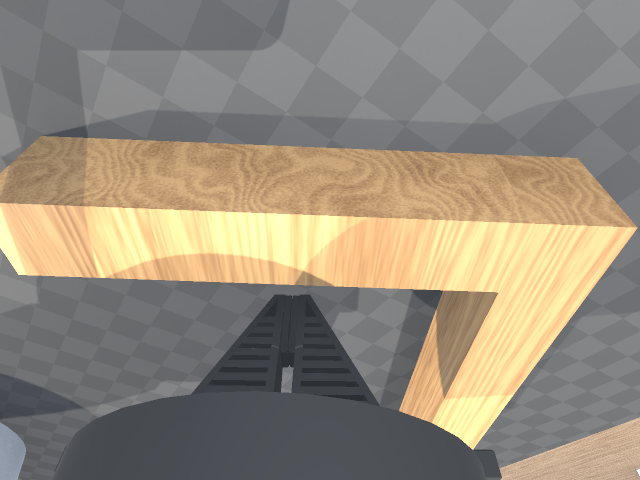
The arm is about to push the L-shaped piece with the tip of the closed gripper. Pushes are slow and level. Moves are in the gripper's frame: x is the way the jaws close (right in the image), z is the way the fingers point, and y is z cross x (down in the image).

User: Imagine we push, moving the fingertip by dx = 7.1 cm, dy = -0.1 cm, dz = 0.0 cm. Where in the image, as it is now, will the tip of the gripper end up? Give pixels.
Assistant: (534, 302)

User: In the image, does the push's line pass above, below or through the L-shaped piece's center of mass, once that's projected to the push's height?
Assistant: Through it

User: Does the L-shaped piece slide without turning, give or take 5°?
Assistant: Yes.
